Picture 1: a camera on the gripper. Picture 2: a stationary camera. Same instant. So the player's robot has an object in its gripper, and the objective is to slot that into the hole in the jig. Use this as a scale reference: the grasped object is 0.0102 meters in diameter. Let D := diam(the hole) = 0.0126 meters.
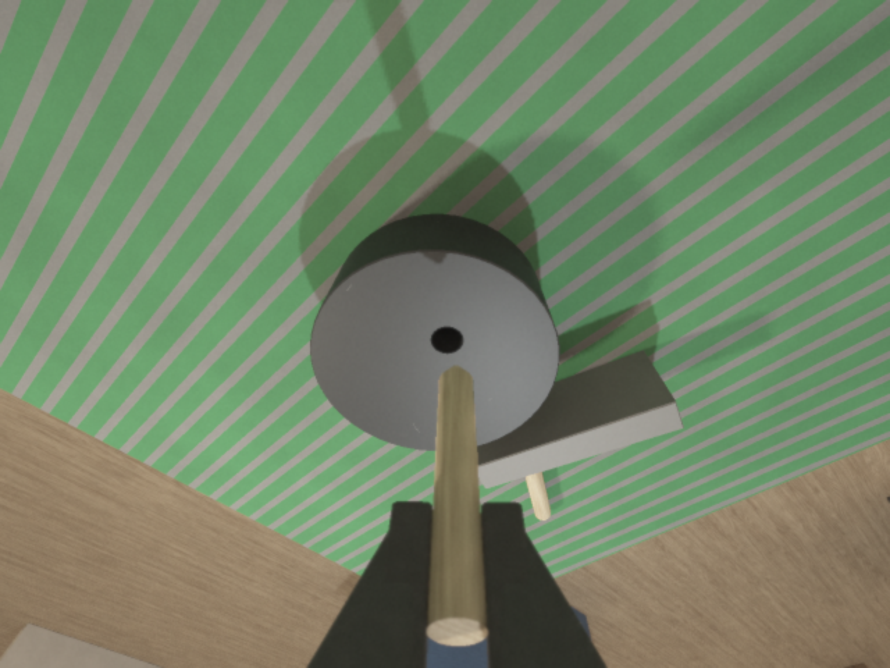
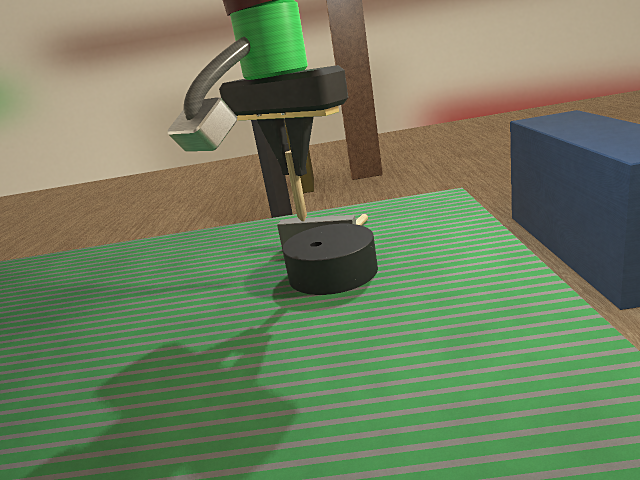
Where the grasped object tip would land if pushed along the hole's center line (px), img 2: (308,246)
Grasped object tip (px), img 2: (303,221)
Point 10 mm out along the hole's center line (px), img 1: (446,356)

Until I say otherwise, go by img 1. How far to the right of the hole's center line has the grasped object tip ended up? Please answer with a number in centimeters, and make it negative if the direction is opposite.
0.32

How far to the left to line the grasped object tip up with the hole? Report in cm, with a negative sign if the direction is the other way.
0.32
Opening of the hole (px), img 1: (447,340)
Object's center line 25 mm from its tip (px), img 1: (456,428)
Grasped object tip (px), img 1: (456,368)

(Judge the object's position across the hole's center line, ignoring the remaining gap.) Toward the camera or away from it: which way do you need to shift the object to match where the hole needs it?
Away

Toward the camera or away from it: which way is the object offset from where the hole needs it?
Toward
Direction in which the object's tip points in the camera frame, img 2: [0.16, 0.92, 0.36]
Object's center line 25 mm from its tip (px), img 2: (298,197)
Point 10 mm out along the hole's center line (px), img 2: (314,235)
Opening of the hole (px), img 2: (316,244)
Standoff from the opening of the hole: 2.89 cm
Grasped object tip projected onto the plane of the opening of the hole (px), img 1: (455,320)
